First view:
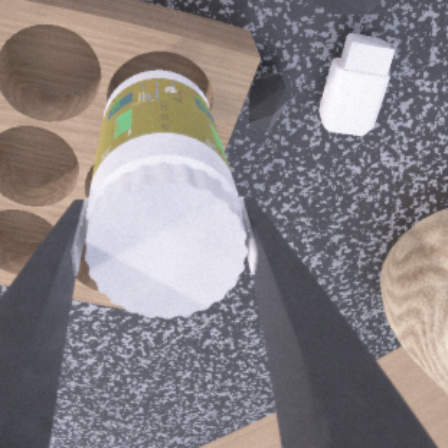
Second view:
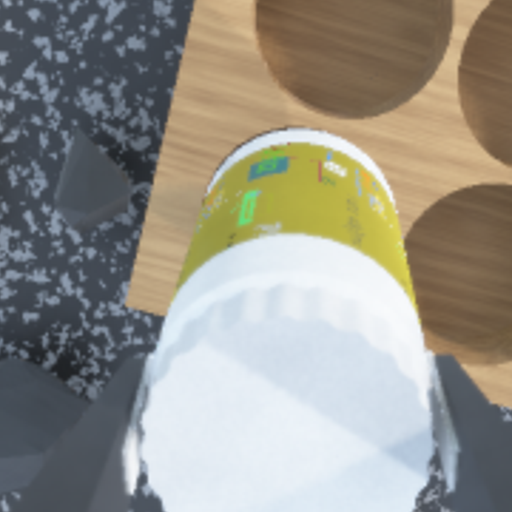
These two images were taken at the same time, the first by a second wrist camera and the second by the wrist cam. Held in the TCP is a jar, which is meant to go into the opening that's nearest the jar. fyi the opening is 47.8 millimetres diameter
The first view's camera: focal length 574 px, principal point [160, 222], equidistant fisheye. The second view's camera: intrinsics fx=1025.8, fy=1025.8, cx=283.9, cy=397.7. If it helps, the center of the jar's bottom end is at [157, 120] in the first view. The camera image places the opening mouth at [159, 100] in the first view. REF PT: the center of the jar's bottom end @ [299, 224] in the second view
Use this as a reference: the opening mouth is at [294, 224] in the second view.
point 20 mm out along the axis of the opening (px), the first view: [159, 122]
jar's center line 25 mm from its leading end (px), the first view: [159, 142]
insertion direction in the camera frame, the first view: [0.00, -0.63, 0.78]
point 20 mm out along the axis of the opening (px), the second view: [295, 238]
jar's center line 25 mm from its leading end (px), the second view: [296, 261]
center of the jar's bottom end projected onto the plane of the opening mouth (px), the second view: [298, 214]
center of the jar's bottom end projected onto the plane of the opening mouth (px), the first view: [157, 105]
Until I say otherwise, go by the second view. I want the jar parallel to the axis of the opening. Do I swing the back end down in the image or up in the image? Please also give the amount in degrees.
9° up
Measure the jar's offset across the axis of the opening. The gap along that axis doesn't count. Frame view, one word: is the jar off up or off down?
up
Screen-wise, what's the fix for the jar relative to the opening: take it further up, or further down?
Take it further down on the screen.
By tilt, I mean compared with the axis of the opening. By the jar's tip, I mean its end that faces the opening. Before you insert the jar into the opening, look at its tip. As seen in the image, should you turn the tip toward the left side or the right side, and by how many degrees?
The left side, 2 degrees
